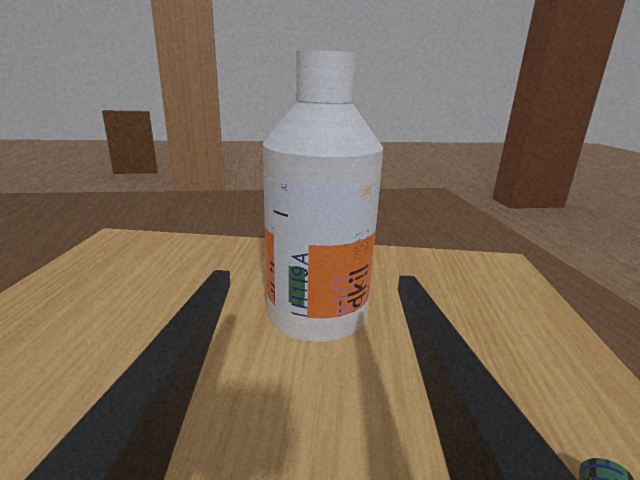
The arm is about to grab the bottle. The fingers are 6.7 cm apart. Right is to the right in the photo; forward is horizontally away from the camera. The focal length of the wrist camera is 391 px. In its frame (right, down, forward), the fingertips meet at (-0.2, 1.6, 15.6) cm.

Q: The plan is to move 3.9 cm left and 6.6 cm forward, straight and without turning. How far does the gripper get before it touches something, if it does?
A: About 4.5 cm

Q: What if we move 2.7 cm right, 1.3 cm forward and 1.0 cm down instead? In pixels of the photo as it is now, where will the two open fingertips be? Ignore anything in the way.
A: (300, 284) and (452, 289)

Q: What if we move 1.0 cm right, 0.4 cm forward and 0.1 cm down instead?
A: (257, 274) and (420, 278)

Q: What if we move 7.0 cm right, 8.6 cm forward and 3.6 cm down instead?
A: (372, 264) and (476, 267)

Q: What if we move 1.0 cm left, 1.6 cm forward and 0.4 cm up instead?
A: (214, 251) and (370, 255)

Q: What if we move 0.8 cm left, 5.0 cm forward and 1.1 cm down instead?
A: (235, 248) and (362, 252)

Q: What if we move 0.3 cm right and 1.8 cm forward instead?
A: (245, 257) and (397, 261)

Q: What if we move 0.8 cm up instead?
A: (228, 258) and (400, 263)
